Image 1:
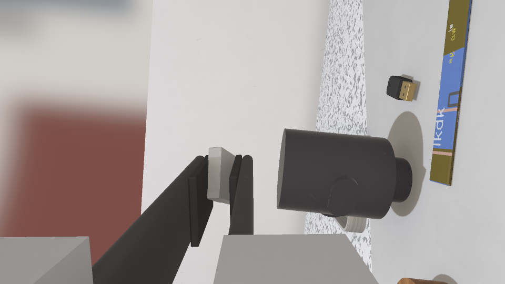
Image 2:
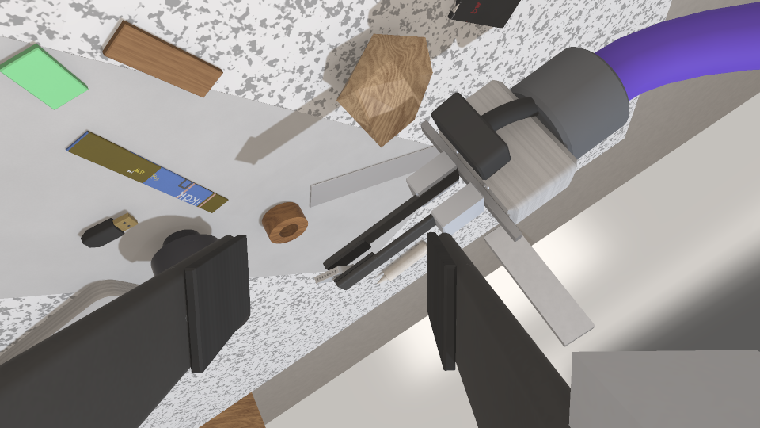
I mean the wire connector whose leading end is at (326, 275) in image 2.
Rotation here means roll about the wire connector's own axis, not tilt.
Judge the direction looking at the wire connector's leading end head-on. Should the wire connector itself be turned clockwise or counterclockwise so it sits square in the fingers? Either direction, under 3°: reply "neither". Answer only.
Counterclockwise

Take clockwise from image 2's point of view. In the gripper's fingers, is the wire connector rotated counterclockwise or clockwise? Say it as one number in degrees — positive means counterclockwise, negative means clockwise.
-18
